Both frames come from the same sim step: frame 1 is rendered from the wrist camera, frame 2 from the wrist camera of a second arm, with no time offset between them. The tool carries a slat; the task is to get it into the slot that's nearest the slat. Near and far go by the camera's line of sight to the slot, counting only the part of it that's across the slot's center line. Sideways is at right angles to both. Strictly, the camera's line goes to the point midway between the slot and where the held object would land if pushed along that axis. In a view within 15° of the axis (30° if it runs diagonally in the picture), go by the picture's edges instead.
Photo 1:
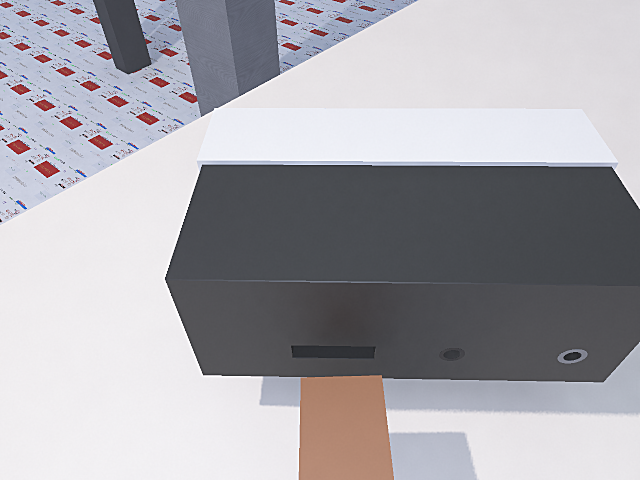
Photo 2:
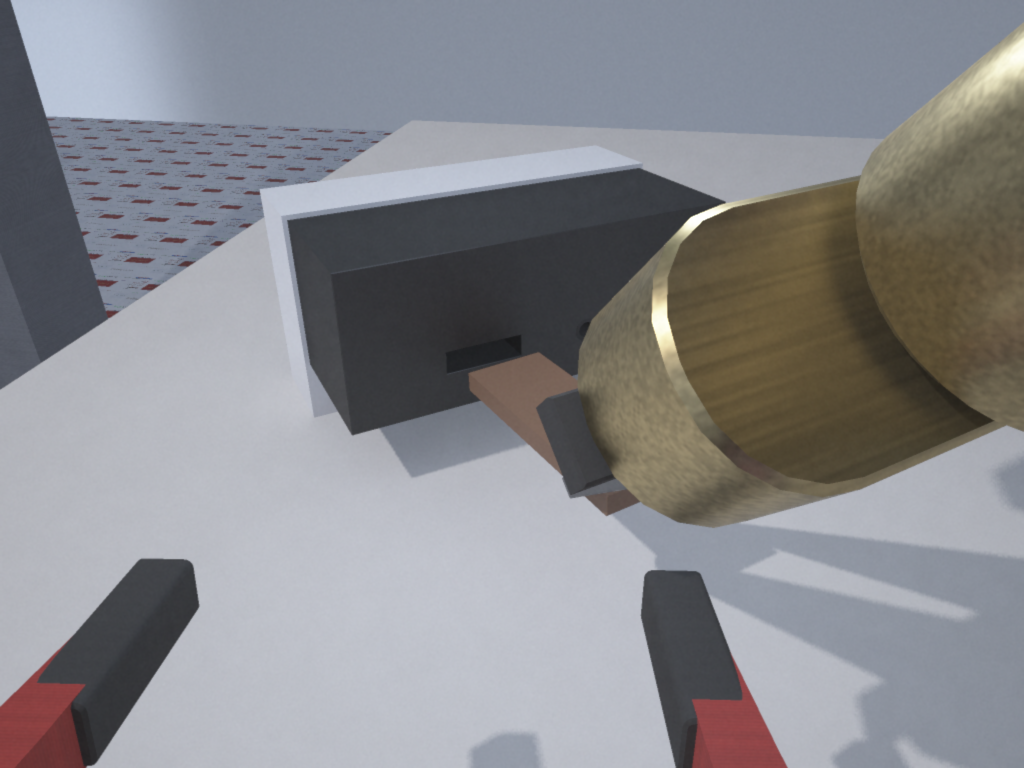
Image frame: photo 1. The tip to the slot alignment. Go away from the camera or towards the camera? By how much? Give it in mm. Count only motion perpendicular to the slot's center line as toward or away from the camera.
2.8 mm towards
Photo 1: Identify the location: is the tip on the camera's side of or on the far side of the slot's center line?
far side
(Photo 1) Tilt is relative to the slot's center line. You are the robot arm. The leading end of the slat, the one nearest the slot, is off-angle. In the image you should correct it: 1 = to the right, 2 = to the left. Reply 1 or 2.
1
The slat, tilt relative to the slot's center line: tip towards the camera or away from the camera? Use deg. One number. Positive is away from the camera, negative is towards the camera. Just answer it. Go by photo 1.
2
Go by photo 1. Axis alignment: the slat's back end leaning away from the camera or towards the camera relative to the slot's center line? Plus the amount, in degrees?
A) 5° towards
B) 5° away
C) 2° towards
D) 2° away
C
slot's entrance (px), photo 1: (333, 352)
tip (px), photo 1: (341, 380)
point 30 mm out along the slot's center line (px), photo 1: (332, 437)
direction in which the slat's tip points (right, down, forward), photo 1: [-0.01, -0.69, 0.72]
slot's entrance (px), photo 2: (485, 354)
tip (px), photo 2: (504, 370)
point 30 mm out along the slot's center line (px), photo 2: (525, 392)
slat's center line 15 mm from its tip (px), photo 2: (526, 388)
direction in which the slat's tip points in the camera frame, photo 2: [-0.49, -0.41, 0.77]
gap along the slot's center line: 9.5 mm
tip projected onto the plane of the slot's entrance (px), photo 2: (492, 359)
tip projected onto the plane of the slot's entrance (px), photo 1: (341, 356)
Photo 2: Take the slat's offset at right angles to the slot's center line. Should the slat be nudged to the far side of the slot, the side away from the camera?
No
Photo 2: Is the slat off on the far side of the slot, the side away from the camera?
Yes
